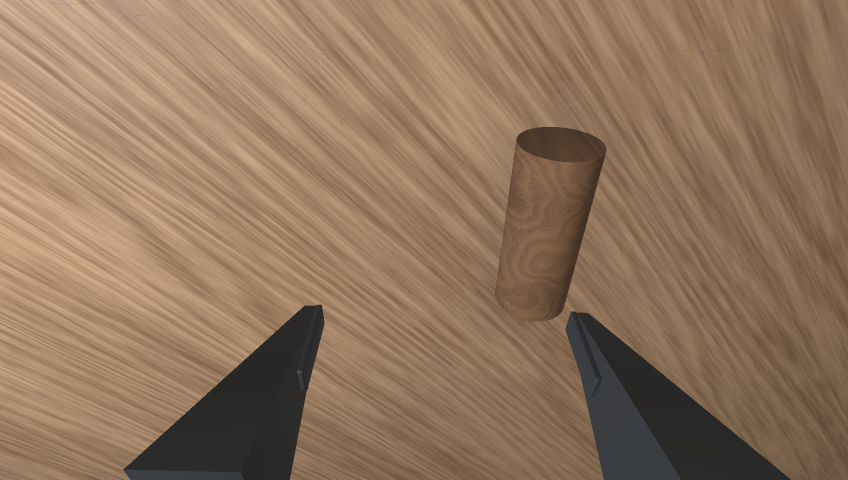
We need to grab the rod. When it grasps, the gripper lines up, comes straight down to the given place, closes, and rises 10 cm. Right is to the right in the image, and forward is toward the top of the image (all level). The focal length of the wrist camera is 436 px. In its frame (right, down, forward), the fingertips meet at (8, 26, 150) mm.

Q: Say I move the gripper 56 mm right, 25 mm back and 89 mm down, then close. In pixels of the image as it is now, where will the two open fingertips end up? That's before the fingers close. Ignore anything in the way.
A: (465, 227) and (619, 231)

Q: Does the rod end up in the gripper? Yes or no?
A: Yes

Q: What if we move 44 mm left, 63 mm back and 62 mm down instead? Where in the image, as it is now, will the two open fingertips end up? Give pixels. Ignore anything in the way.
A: (280, 313) and (435, 317)

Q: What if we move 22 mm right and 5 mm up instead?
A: (387, 324) and (638, 331)

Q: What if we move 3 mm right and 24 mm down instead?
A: (344, 269) and (560, 274)

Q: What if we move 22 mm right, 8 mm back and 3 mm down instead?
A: (390, 323) and (622, 329)

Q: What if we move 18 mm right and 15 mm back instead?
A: (379, 342) and (610, 348)

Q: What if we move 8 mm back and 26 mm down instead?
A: (338, 281) and (547, 286)

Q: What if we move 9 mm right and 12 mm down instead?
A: (354, 289) and (582, 295)

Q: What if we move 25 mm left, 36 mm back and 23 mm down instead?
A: (287, 334) and (480, 339)
